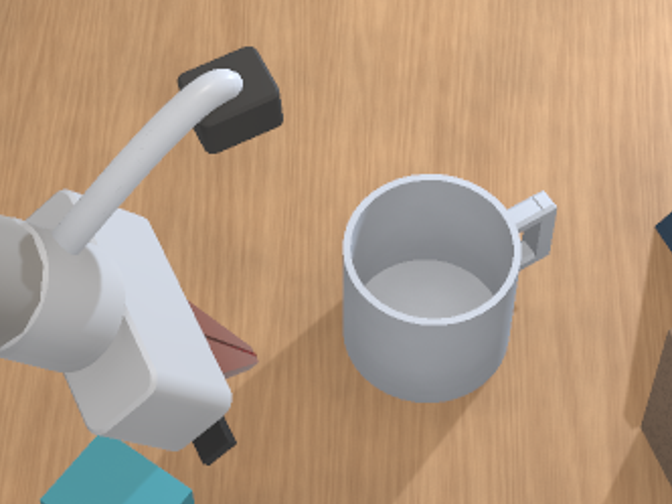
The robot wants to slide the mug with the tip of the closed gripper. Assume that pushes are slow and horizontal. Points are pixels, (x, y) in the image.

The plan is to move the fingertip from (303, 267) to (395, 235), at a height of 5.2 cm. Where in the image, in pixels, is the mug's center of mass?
(438, 291)

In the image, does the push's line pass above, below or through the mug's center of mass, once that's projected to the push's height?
Above it

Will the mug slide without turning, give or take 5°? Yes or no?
No
